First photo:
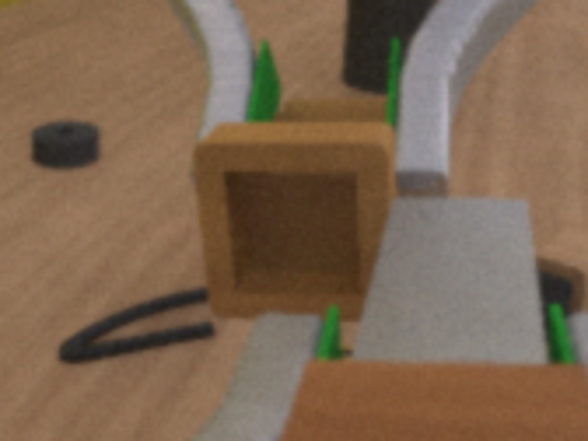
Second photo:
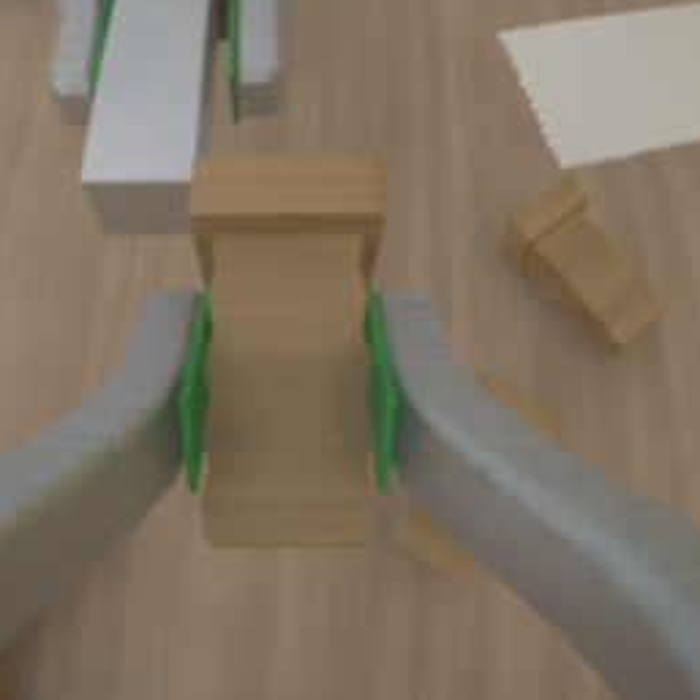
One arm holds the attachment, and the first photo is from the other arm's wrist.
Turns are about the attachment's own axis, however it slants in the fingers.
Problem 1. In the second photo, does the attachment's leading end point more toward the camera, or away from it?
away

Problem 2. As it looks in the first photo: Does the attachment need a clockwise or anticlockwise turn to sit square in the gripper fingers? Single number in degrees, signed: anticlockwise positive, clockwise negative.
0
